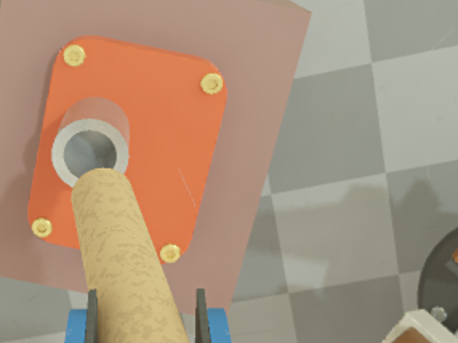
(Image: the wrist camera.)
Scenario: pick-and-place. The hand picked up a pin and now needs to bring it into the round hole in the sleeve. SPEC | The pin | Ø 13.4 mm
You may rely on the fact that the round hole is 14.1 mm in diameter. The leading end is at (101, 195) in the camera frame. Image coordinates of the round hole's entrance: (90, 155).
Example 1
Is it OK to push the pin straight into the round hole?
Not yet. Swing the pin's back end 11 degrees left and 3 degrees closer to the camera, pivoting on its leading end. Move the pin 4.4 mm left and 2.5 mm farther from the camera. Then guide it straight in.
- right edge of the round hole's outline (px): (116, 160)
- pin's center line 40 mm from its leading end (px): (133, 308)
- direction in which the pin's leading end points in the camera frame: [-0.13, -0.34, 0.93]
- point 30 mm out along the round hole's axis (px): (80, 201)
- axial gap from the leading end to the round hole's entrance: 30.8 mm
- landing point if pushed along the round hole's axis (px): (108, 149)
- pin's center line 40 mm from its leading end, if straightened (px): (89, 292)
